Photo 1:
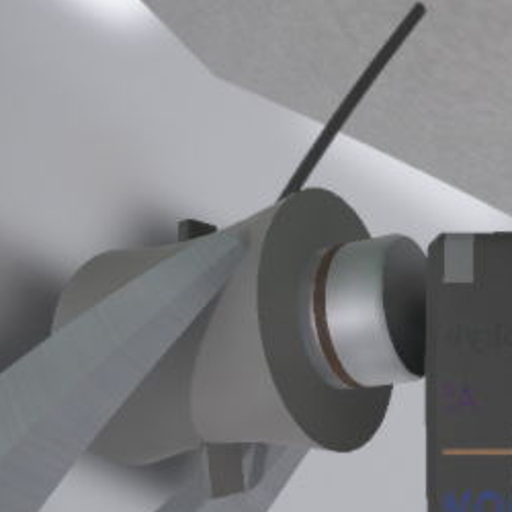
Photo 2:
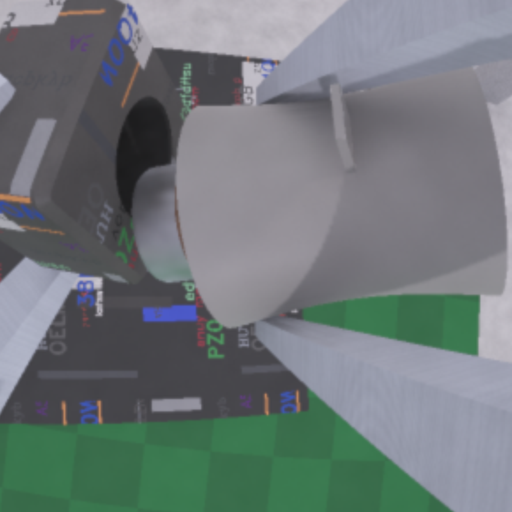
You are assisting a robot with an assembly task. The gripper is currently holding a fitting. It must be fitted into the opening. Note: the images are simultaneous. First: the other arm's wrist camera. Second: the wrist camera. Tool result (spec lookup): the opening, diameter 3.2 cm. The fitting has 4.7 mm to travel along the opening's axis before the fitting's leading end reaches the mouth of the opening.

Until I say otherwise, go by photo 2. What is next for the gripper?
Tilt the fitting's rear end 14° toward the bottom of the picture, pivoting on its tip. Shift the fitting 18 mm toward the top of the picture and 2 mm to the near side. Then slide it straight in.
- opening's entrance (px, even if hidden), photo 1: [447, 351]
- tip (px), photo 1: [414, 305]
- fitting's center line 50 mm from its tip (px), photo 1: [228, 337]
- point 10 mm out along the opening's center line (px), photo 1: [404, 352]
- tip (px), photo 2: [157, 225]
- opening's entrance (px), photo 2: [146, 158]
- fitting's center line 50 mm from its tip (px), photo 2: [342, 198]
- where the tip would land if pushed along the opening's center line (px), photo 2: [142, 223]
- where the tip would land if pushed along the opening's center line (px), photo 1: [436, 305]

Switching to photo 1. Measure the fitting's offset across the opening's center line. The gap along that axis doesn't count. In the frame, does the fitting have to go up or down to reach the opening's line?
It has to go down in the frame.

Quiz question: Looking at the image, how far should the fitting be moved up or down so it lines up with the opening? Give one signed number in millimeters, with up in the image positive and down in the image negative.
-10 mm

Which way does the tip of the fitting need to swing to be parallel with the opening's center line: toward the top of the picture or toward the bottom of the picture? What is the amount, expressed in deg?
down, 7°
